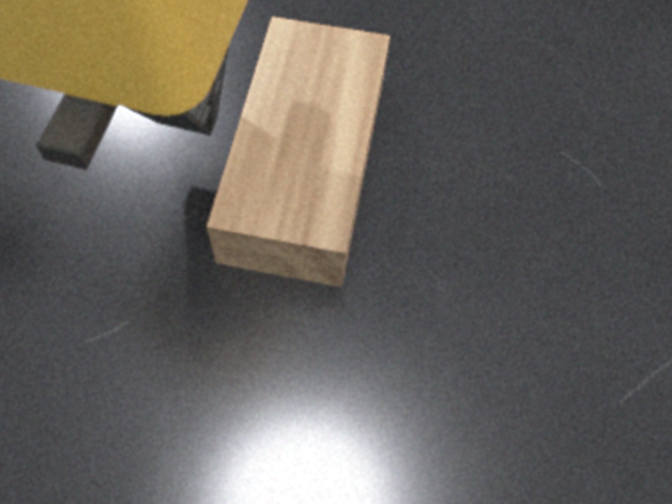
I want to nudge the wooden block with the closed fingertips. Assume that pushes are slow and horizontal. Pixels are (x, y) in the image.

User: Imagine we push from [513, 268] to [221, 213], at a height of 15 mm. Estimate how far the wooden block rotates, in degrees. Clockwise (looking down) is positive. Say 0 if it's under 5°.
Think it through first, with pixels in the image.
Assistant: In the image, it goes mostly left.
The center of mass is at [305, 146]. Projected to the push's height, it's at [305, 138].
The push's line passes below the center of mass.
Pushing left, below the center of mass, turns it clockwise.
Answer: 48
